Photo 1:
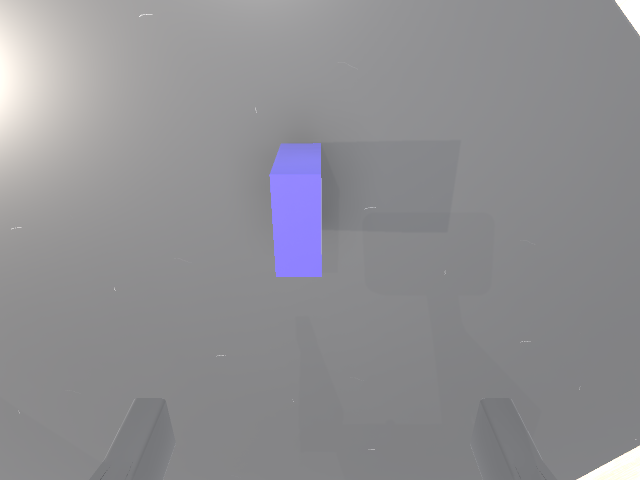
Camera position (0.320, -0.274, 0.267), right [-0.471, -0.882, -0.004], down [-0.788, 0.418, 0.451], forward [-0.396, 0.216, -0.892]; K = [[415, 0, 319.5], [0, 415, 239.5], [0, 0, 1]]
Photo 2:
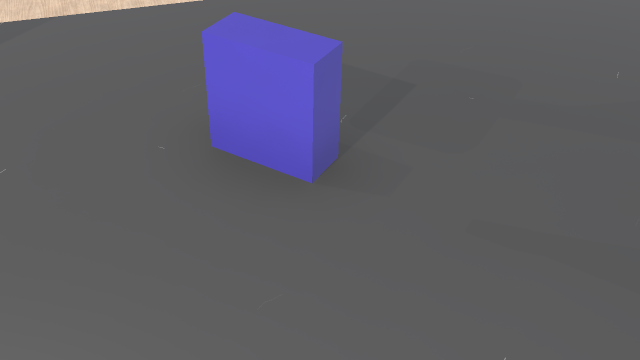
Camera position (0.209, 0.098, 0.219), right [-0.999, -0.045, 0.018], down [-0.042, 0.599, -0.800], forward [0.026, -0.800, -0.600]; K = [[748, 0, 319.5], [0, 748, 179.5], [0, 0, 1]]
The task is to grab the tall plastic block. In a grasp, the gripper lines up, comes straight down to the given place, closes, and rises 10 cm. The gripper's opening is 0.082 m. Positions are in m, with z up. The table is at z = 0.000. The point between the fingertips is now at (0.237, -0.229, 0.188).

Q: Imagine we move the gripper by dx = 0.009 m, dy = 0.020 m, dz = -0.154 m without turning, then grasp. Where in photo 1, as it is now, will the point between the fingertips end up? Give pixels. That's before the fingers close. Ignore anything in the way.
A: (286, 208)

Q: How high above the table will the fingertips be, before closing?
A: 0.034 m

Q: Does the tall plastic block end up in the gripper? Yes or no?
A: Yes

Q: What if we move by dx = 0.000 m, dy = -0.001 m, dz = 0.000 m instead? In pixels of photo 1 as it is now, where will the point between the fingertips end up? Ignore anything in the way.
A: (324, 420)

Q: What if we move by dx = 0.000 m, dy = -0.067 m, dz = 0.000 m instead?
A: (572, 329)
